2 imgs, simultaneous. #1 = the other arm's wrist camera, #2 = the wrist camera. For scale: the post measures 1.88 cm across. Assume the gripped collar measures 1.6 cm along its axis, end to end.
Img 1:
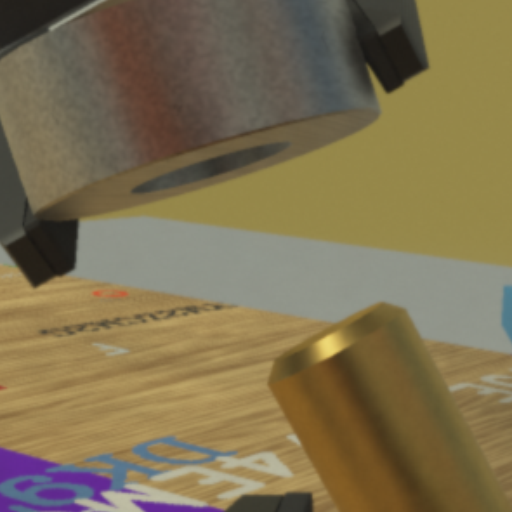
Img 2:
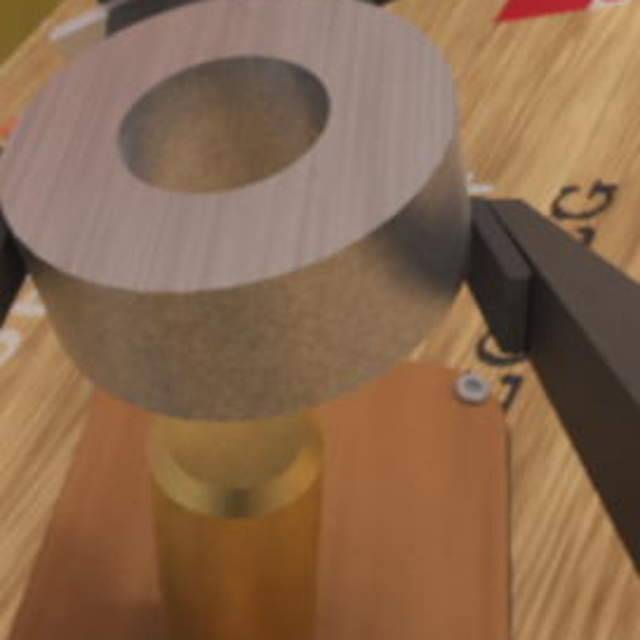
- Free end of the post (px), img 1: (328,331)
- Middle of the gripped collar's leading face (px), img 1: (211,168)
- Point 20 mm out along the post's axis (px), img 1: (245,181)
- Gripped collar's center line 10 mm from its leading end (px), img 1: (184,83)
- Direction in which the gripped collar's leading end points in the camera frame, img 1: [0.30, 0.95, 0.10]
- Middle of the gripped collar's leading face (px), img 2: (256,248)
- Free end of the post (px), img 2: (235,430)
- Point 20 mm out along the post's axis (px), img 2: (231,289)
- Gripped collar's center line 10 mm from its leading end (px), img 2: (235,169)
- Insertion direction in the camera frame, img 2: [0.01, 0.83, 0.56]
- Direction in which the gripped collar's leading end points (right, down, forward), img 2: [0.20, 0.79, 0.59]
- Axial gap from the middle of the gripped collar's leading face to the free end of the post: 23 mm
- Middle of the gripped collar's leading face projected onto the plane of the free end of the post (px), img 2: (257,411)
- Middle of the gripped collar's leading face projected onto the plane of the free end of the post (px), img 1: (309,343)

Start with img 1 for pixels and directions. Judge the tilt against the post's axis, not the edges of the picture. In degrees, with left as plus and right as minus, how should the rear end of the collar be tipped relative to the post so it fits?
+11°

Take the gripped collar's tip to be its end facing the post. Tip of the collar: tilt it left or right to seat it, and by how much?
Right by 11°

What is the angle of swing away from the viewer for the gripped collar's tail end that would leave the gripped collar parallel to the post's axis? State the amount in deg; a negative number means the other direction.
-2

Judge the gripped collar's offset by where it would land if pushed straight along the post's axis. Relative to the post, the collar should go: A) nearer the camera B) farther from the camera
B

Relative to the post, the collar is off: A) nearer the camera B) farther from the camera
A

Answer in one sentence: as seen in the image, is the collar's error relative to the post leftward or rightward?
Its error is leftward.
